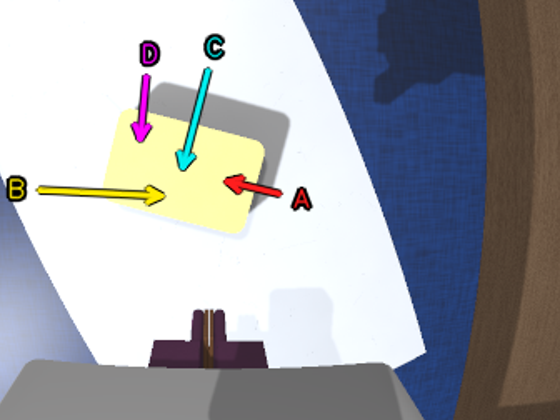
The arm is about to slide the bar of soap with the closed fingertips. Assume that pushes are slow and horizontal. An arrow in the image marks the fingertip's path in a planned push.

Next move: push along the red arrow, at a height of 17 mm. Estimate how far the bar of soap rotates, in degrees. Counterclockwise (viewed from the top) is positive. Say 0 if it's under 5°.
0
